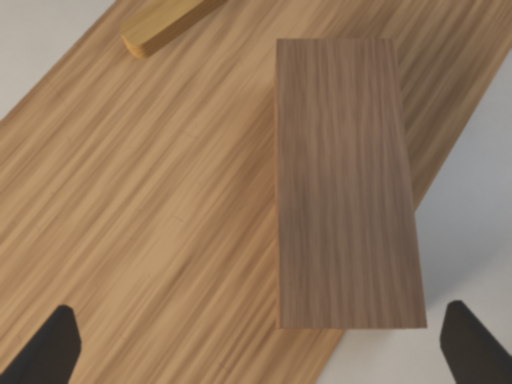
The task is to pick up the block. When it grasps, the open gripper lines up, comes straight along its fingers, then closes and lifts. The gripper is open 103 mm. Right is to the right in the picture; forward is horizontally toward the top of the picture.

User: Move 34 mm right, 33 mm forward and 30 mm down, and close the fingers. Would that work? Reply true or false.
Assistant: false

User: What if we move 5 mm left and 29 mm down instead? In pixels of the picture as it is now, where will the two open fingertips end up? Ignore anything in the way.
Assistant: (98, 327) and (395, 324)

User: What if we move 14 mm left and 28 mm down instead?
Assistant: (68, 327) and (369, 324)
